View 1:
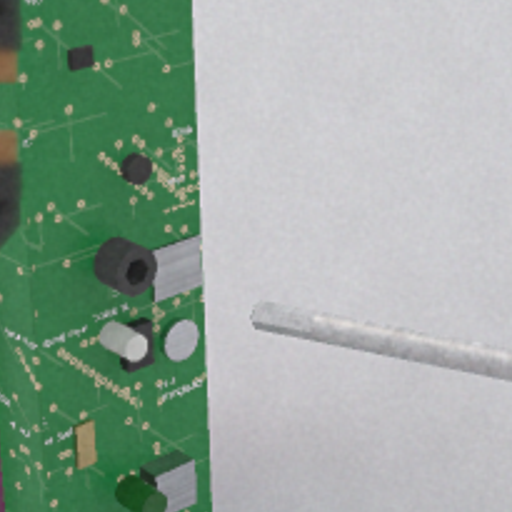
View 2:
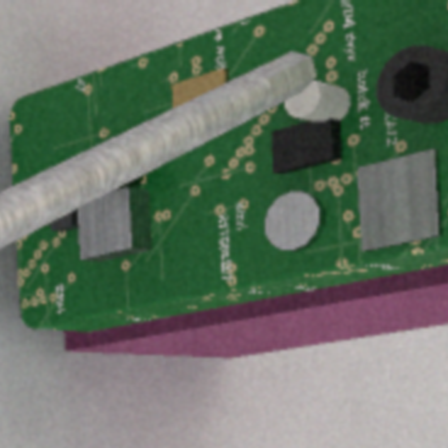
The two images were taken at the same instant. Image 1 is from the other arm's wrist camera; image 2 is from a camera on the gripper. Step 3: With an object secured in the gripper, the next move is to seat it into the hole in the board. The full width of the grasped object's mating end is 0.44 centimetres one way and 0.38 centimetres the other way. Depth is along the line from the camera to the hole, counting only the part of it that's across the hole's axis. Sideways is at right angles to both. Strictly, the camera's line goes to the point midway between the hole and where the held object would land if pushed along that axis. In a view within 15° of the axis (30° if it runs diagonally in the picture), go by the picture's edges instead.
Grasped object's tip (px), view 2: (298, 71)

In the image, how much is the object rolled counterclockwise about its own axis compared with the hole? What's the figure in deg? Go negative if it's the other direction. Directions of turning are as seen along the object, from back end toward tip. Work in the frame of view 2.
0
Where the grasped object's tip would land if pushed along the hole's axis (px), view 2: (418, 100)
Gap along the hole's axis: 26.1 mm
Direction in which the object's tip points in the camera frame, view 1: [-0.87, -0.12, 0.49]

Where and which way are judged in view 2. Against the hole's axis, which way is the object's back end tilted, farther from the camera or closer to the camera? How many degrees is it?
11° closer

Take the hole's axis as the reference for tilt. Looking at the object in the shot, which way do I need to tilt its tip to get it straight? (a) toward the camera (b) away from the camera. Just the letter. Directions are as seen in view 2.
a
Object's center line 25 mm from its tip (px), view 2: (176, 132)

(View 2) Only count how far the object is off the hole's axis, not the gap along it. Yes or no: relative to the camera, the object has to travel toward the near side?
No

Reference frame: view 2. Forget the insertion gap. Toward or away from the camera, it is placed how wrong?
Too much toward the camera
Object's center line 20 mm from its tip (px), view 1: (380, 339)
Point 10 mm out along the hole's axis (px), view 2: (367, 70)
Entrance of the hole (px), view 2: (411, 81)
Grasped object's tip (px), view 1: (256, 314)
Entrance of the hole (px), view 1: (137, 272)

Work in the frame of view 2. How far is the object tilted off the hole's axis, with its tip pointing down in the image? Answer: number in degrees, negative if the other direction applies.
-18

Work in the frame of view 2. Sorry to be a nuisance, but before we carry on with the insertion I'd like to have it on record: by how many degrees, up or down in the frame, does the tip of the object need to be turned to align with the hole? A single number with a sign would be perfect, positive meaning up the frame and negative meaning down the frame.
-18°
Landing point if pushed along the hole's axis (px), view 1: (148, 264)
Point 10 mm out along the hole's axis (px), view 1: (176, 290)

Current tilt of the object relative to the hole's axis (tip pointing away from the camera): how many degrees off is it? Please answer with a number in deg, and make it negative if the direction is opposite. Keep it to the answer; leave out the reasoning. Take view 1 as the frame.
-17
